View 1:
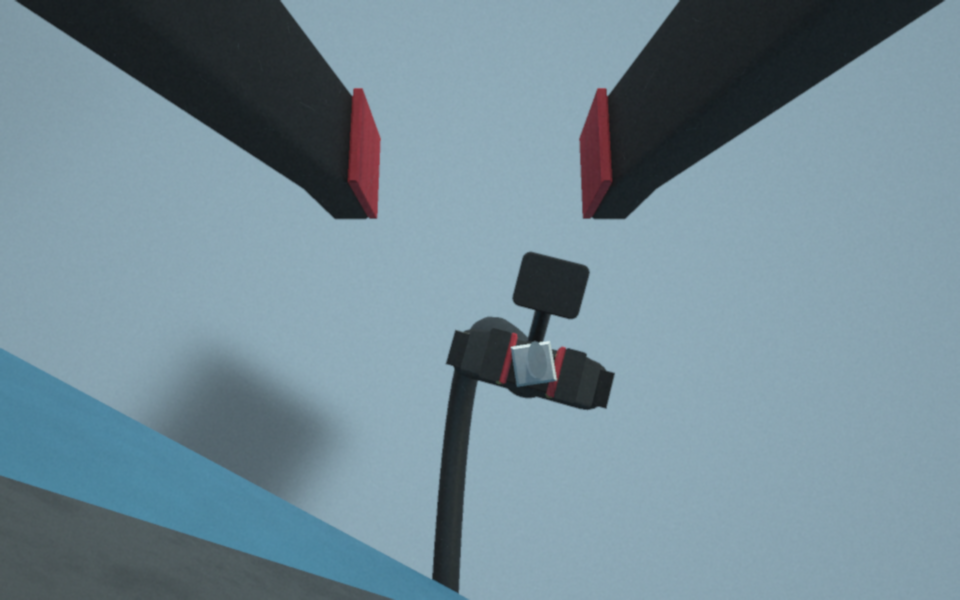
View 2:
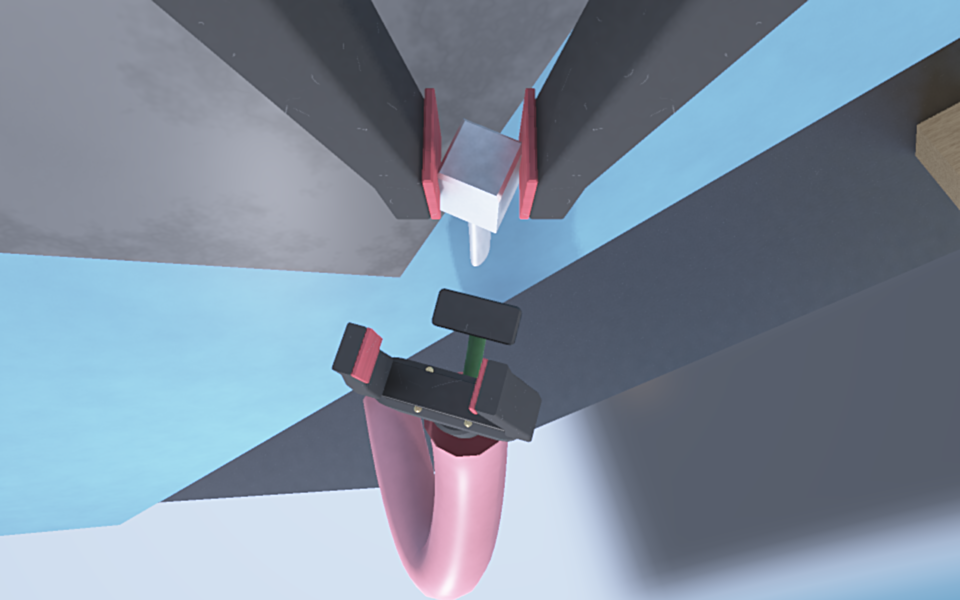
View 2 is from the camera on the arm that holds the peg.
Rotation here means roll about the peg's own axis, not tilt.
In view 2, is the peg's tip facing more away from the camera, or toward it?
Away

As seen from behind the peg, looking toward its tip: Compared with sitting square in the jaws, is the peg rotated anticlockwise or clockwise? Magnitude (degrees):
Clockwise, 24°

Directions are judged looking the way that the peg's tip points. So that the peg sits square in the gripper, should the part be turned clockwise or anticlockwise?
Anticlockwise

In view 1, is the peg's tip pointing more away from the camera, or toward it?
Toward

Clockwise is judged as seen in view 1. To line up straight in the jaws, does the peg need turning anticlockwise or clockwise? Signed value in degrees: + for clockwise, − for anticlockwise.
24
